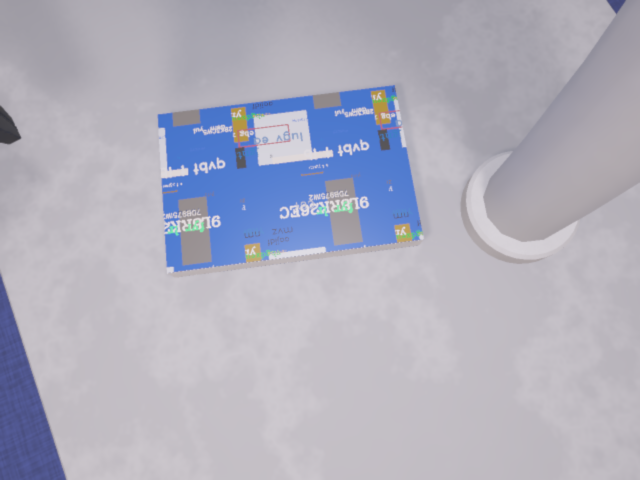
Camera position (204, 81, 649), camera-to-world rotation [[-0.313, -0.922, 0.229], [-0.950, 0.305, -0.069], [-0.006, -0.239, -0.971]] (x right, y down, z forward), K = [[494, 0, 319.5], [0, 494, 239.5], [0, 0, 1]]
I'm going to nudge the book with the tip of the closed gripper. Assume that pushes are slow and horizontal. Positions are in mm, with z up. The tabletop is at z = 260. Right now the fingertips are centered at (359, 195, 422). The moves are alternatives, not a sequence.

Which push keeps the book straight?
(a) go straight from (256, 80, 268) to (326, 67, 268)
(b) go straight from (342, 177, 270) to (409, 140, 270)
(a)

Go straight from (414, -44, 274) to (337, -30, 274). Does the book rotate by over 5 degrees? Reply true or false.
true

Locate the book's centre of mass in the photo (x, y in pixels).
(287, 179)

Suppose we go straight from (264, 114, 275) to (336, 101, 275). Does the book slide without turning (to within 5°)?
No.

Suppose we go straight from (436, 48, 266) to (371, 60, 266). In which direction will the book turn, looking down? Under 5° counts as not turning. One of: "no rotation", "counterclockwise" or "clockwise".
no rotation

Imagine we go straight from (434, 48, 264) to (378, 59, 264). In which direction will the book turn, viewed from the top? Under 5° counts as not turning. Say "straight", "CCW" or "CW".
straight

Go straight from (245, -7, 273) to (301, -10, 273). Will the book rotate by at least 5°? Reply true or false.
true

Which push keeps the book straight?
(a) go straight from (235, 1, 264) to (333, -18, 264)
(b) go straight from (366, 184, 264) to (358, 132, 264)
(b)

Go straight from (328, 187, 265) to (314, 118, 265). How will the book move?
It slides, and turns counterclockwise by about 15° (seen from above).
